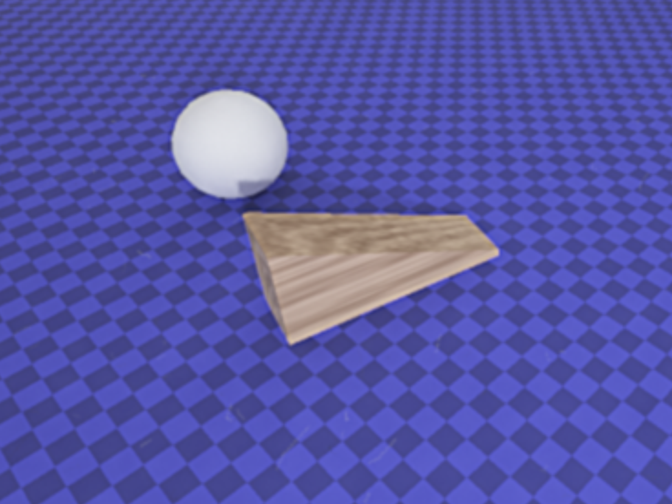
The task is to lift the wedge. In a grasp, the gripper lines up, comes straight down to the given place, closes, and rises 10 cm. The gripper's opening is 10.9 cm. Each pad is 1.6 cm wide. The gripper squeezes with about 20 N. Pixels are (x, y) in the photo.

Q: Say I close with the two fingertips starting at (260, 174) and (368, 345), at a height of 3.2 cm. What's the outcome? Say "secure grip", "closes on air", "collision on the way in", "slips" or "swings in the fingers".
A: secure grip
